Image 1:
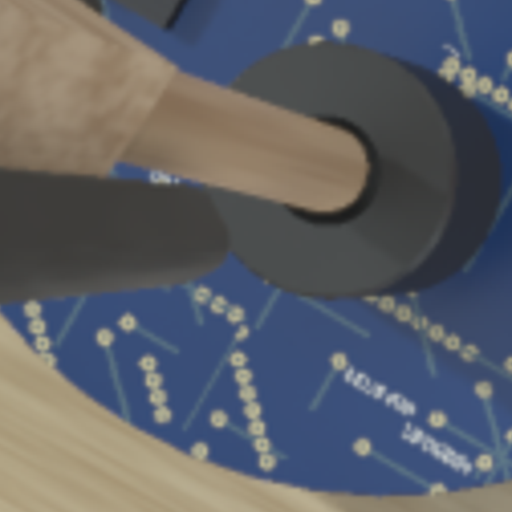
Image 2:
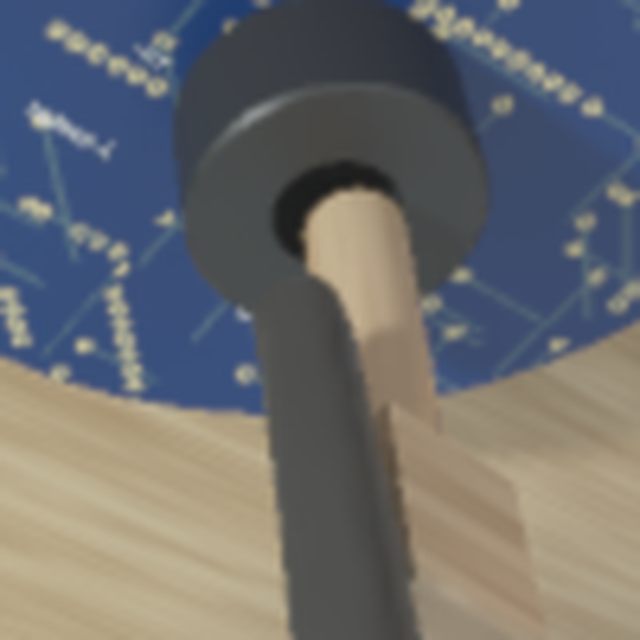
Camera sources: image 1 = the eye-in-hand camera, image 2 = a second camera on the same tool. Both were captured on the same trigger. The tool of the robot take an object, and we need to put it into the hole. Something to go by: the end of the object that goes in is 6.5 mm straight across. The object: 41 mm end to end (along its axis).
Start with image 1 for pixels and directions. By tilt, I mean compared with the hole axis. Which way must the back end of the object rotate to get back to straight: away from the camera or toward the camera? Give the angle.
Toward the camera, 5°
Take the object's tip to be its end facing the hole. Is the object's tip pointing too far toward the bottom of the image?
Yes
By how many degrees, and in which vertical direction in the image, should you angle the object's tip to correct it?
6° up
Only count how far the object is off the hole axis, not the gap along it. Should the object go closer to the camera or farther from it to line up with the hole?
Farther
